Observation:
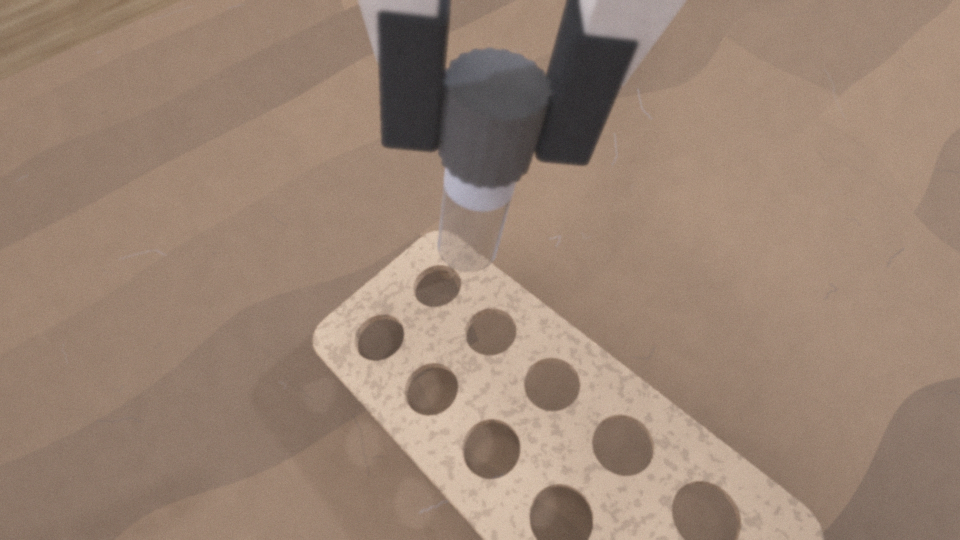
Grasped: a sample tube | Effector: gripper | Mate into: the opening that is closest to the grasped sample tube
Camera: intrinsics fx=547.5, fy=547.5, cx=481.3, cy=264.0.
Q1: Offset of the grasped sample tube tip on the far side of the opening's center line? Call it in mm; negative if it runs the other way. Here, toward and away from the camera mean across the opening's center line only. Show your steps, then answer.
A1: Tip at (466, 249), opening at (490, 331)
Gap along the axis ≈ 45.0 mm
Pushed straight in, it lands at (491, 343)
Its miss has a component of 11.8 px to the near side
Scale that way ≈ 3.33 px/mm
Offset = 11.8 / 3.33 = 3.5 mm
Answer: -3.5
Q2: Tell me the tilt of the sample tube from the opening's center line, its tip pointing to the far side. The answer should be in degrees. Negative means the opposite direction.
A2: 4
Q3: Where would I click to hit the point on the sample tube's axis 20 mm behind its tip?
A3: (479, 183)
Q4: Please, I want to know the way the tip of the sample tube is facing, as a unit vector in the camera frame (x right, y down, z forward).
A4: [-0.13, 0.54, 0.83]
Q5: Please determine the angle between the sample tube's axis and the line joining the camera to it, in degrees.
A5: 35
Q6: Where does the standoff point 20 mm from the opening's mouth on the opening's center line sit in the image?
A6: (481, 295)
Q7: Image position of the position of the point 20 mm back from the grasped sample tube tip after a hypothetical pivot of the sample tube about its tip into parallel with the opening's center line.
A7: (449, 183)
